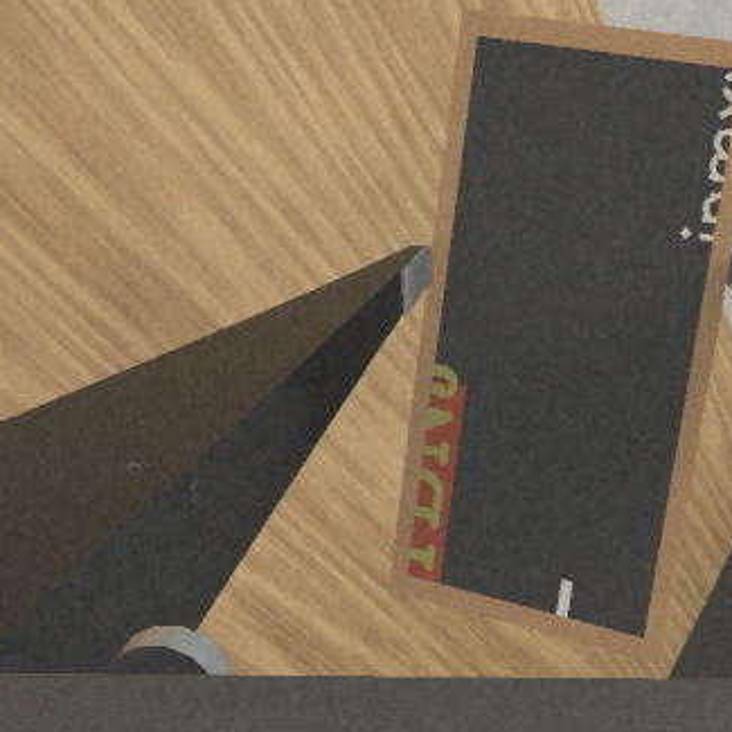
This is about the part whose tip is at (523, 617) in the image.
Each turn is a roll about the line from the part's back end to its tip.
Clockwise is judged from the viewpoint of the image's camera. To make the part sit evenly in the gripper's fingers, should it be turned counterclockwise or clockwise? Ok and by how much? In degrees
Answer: 11° counterclockwise

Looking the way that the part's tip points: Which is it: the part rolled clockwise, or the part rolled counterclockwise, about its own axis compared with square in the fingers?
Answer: clockwise
